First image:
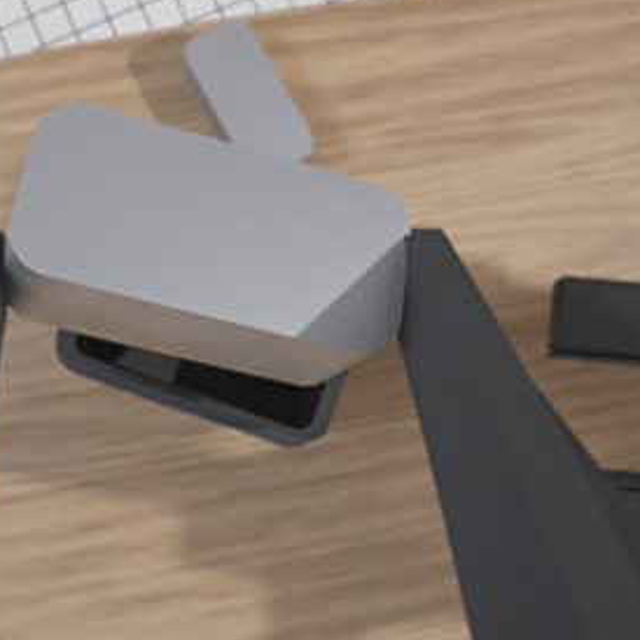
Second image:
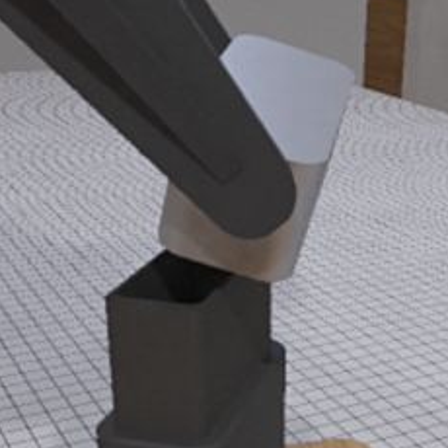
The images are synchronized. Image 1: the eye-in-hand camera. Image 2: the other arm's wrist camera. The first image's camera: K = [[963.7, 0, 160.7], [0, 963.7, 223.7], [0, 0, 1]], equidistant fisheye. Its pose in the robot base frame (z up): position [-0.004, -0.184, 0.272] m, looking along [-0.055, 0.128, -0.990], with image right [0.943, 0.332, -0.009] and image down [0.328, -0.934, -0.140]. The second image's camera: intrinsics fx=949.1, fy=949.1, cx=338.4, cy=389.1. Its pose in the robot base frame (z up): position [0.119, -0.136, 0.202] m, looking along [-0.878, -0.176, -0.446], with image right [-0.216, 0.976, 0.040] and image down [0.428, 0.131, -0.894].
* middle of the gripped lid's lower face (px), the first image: x=182, y=278
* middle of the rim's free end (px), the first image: x=206, y=346
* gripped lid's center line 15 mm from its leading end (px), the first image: x=216, y=232
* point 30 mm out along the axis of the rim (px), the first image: x=219, y=342
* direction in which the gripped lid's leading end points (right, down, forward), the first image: [-0.20, 0.34, 0.92]
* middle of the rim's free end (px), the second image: x=196, y=263
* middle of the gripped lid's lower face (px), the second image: x=249, y=204
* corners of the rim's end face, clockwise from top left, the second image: x=98, y=300, x=193, y=225, x=275, y=234, x=199, y=312
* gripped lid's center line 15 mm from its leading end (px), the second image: x=274, y=103
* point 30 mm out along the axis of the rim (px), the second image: x=189, y=36
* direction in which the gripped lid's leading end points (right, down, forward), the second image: [-0.27, 0.76, 0.58]
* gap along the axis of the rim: 7.7 mm
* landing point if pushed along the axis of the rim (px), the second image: x=249, y=257
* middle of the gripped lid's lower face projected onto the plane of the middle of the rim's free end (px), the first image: x=181, y=283
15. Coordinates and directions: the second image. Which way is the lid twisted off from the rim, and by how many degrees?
Counterclockwise, 7°
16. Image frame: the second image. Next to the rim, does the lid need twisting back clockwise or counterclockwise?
clockwise
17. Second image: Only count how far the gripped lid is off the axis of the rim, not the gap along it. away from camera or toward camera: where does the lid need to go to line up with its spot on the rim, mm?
toward camera, 2.9 mm
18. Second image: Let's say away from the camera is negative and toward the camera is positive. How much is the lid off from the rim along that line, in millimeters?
-2.9 mm
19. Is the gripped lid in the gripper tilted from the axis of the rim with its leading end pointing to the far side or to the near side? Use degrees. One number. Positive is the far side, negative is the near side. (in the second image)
12
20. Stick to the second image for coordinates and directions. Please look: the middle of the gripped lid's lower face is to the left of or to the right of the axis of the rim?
right
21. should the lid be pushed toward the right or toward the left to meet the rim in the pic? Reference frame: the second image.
toward the left
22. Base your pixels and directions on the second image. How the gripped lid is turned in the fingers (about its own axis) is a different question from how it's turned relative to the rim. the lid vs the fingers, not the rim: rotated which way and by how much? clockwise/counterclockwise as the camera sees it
clockwise, 11°
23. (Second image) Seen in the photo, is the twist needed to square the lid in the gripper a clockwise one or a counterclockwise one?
It's a counterclockwise twist.
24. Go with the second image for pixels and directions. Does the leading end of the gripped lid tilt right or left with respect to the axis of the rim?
left
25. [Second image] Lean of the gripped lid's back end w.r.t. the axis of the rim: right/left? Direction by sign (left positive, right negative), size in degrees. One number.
-12
